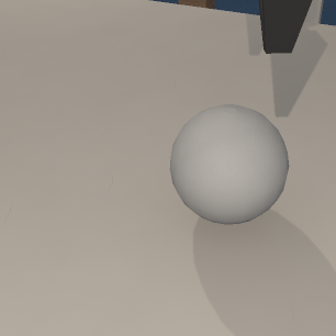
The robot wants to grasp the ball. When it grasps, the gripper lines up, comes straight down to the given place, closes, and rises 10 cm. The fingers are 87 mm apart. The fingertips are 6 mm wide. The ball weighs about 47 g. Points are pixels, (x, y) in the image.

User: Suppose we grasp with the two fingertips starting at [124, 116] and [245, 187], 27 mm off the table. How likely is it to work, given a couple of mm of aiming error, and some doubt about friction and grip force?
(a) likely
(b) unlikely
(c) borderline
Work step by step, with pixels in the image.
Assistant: Way in: a finger hits the ball at [253, 147].
Answer: b
